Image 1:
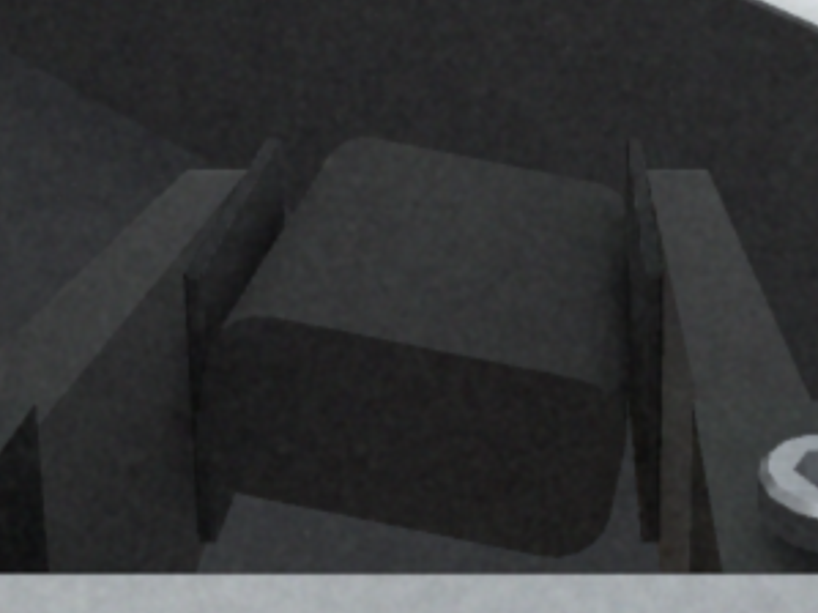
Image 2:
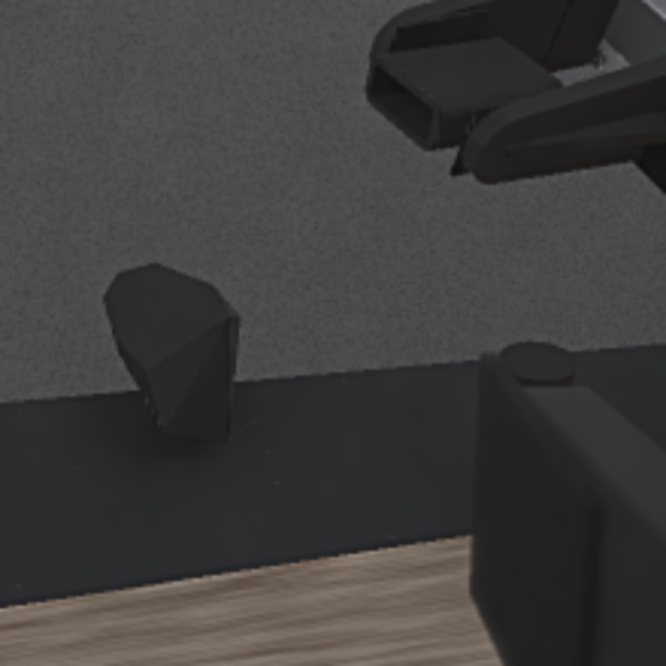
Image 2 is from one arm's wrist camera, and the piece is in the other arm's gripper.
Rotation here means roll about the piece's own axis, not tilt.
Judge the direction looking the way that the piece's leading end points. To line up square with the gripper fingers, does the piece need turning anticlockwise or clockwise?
anticlockwise
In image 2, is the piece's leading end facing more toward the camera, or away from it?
toward
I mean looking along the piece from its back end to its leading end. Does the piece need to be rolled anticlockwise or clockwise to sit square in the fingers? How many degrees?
11° anticlockwise
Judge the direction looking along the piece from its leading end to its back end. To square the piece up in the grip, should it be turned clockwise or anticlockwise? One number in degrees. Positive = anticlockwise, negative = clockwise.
-11
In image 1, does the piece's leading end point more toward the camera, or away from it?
away
